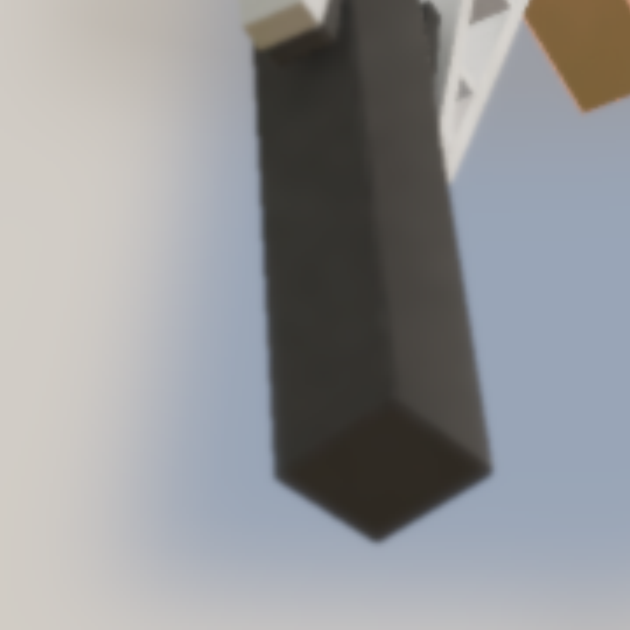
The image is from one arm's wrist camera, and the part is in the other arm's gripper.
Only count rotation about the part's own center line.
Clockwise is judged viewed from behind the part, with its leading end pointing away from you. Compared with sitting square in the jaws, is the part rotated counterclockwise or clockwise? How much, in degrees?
10.8 degrees clockwise
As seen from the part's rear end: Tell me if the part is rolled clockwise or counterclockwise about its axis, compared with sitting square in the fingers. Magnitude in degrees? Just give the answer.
10.8 degrees clockwise
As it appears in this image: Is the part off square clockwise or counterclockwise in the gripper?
counterclockwise
